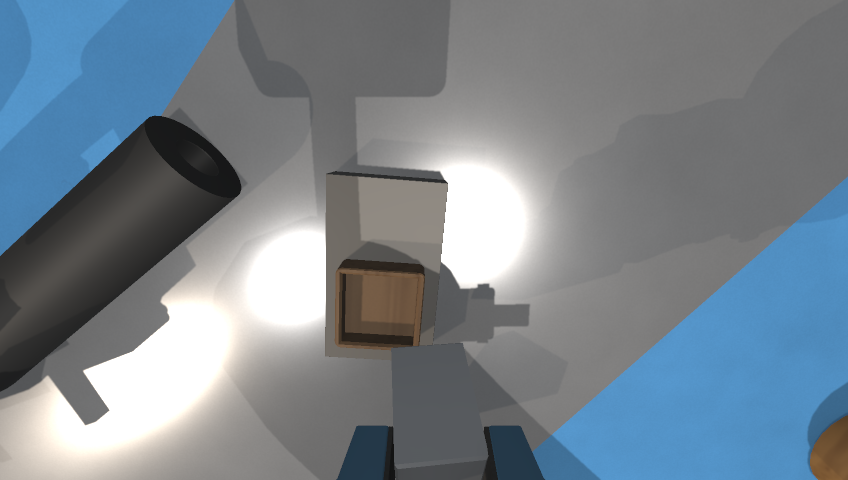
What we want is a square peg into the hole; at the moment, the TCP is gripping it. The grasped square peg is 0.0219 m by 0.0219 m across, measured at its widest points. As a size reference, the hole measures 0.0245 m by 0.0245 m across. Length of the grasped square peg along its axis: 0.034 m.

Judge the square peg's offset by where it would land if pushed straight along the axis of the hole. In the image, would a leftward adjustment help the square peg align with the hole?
Yes

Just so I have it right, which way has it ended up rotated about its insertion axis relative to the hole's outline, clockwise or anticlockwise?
Anticlockwise

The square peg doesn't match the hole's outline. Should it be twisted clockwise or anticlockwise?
clockwise

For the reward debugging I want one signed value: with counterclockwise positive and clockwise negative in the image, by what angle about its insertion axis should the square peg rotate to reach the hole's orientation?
-4.9°

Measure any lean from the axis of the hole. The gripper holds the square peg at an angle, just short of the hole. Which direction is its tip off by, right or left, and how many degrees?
Left, 6.3 degrees

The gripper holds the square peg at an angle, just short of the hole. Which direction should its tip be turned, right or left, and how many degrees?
Right, 6.3 degrees

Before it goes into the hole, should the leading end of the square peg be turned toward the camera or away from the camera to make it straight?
away

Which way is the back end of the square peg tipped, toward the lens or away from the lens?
Away from the lens

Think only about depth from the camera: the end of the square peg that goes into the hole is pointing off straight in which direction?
Toward the camera

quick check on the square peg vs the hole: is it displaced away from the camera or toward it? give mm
away from the camera, 14 mm

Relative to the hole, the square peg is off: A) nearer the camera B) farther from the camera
B

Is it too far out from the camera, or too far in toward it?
Too far out from the camera, 14 mm.
